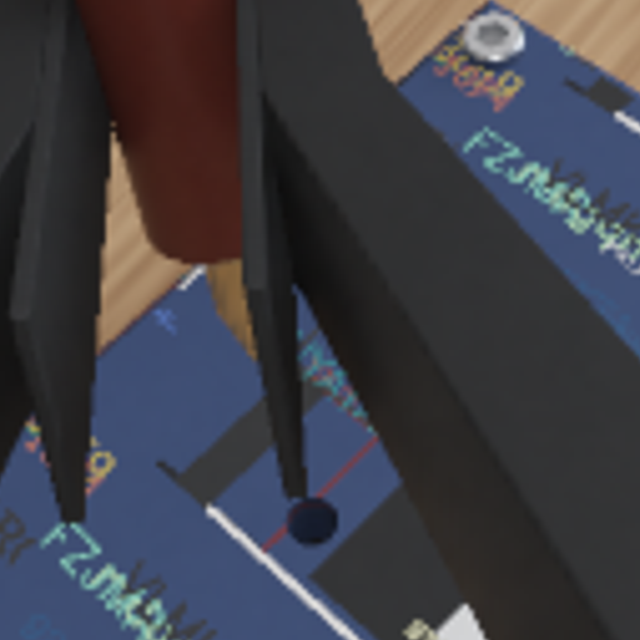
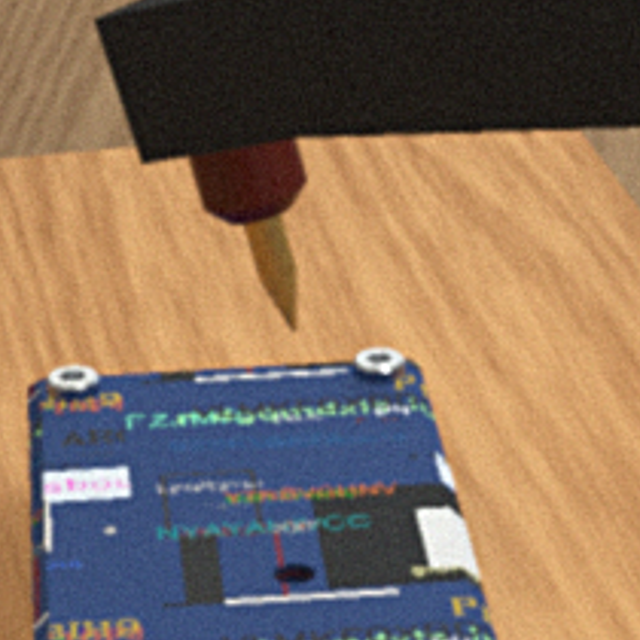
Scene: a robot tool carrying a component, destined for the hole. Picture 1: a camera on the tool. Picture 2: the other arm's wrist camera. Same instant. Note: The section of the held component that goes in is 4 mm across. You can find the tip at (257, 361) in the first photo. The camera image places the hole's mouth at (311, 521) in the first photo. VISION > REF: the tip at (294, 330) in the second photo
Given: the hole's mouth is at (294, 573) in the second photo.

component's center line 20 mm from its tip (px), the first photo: (201, 155)
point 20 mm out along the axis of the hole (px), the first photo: (280, 401)
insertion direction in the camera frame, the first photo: [0.20, 0.67, 0.72]
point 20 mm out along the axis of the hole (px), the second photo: (288, 402)
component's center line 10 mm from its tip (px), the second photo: (267, 237)
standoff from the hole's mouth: 29 mm
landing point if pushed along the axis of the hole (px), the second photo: (301, 580)
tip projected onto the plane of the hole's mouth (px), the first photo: (305, 538)
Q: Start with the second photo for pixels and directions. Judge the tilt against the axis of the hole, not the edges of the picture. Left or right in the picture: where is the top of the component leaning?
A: Left
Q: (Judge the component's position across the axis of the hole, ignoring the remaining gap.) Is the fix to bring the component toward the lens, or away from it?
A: Away from the lens, 1 mm.
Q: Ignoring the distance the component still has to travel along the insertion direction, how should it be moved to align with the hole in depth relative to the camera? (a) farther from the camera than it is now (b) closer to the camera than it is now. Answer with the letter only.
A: a
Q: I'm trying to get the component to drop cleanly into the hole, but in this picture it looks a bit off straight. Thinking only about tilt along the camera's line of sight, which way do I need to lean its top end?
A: Toward the camera
